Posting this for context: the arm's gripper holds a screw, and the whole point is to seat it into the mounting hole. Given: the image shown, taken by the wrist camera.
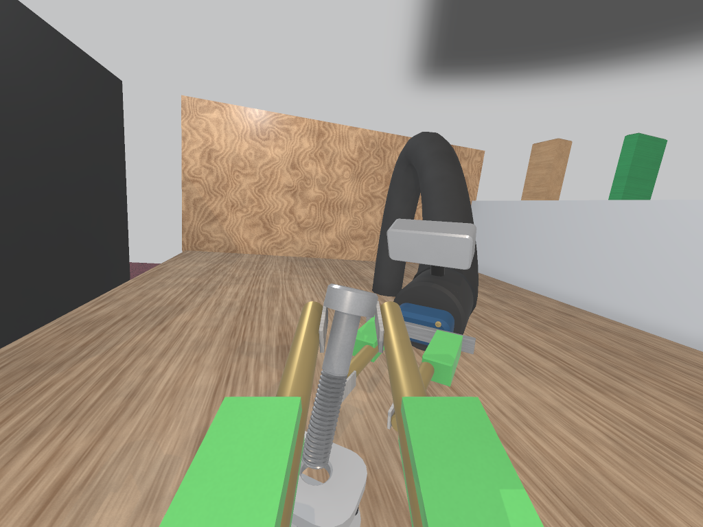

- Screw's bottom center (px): [314, 460]
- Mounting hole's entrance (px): [316, 469]
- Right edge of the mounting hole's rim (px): [330, 470]
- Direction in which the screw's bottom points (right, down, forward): [-0.22, 0.97, -0.06]
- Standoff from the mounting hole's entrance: 4.8 mm
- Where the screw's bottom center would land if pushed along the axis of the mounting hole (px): [313, 469]

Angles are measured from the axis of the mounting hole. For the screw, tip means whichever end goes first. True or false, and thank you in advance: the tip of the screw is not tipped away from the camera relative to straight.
True

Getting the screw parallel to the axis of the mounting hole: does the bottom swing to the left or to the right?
Right

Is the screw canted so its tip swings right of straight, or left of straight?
Left
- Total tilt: 16 deg
